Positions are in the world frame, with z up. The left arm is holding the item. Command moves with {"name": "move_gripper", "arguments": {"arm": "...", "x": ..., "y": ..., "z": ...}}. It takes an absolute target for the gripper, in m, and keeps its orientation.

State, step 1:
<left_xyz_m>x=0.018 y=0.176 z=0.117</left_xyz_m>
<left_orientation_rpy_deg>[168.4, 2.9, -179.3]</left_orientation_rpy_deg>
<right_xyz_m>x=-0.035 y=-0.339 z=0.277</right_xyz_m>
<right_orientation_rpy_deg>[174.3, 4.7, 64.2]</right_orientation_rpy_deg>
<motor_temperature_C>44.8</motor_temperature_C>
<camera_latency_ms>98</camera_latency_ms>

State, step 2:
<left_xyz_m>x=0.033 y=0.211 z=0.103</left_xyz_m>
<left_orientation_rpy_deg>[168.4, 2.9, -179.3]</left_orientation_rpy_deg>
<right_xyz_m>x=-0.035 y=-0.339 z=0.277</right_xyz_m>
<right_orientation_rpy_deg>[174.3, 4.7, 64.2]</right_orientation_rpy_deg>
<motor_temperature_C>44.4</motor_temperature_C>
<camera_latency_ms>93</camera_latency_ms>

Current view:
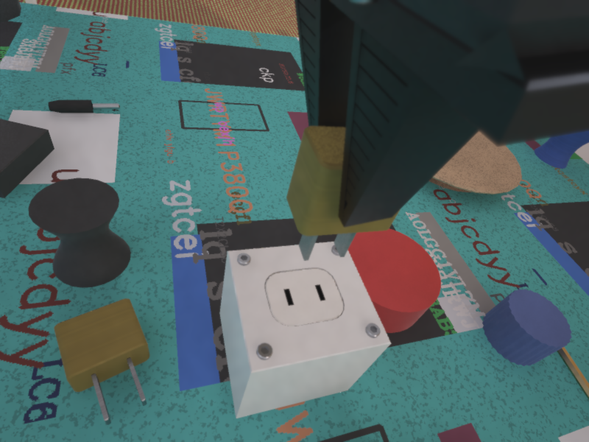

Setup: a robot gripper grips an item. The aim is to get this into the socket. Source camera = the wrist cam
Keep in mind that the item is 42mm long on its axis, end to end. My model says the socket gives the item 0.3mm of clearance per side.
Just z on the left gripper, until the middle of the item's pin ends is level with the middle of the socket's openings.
{"name": "move_gripper", "arguments": {"arm": "left", "x": 0.033, "y": 0.211, "z": 0.078}}
